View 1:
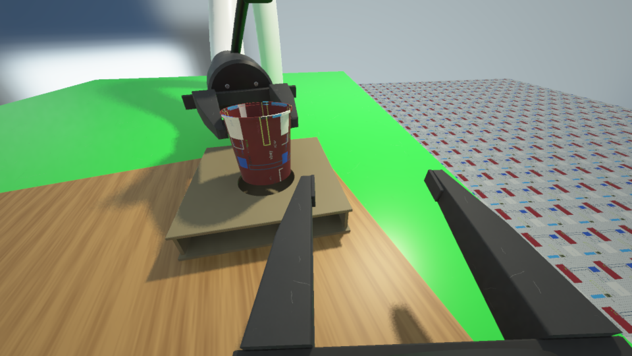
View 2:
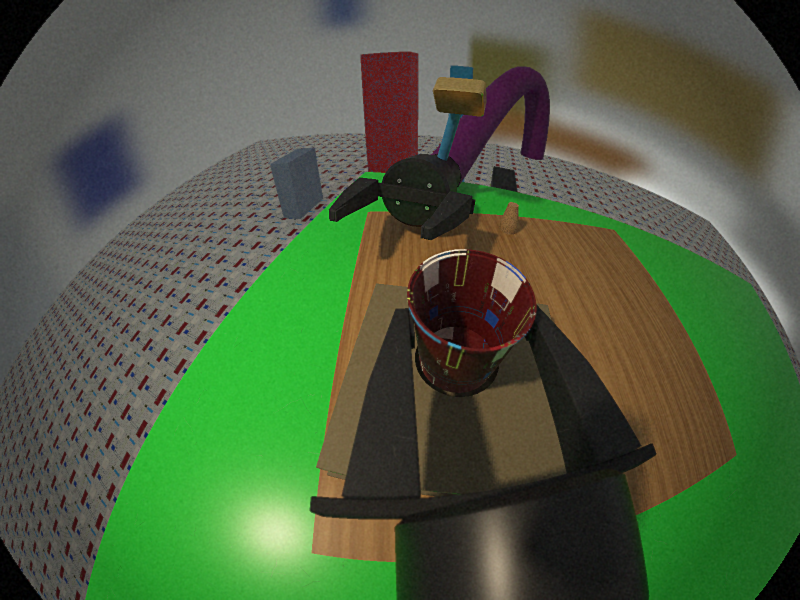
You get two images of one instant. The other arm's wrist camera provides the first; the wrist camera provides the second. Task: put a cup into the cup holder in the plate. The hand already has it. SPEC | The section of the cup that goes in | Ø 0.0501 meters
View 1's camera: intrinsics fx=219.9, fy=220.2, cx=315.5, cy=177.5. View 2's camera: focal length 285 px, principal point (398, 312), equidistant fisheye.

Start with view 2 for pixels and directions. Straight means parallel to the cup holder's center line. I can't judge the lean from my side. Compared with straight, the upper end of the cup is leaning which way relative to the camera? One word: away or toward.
toward

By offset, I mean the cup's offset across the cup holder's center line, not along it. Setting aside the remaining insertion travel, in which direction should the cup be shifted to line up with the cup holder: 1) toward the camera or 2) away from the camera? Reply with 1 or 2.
2
